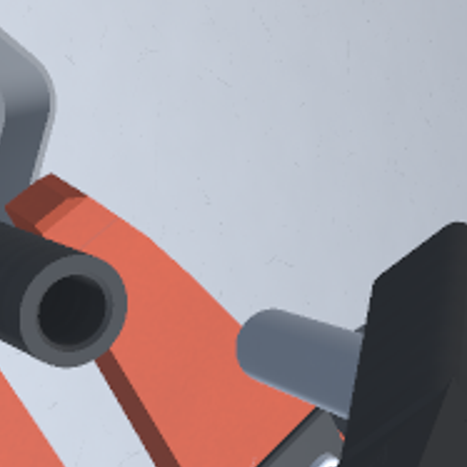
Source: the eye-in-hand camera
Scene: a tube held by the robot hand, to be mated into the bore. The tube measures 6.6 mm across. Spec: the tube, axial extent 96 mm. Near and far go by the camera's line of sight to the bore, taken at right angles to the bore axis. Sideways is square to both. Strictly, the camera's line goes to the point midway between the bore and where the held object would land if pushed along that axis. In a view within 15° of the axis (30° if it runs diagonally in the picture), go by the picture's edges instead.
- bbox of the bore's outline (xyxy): [40, 275, 108, 346]
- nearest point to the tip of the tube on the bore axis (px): (173, 354)
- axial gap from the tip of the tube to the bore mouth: 19.7 mm
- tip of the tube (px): (270, 345)
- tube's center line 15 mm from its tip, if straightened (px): (365, 382)
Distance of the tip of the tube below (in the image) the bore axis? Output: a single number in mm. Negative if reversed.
-3.9
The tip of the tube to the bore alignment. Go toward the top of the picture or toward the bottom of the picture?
down
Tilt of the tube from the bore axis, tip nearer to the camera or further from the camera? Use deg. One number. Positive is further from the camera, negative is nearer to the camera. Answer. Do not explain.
13
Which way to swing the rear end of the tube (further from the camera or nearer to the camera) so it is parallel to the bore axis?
further
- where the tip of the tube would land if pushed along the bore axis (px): (167, 304)
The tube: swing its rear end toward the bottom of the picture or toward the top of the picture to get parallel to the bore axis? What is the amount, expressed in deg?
0°
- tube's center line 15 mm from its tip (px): (331, 367)
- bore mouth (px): (74, 311)
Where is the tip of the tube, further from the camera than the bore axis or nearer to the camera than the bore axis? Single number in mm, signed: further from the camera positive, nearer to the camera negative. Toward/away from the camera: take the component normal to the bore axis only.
8.8
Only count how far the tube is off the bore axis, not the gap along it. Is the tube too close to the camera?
No.
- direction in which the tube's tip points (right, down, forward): [-0.48, 0.06, 0.87]
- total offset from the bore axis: 9.6 mm
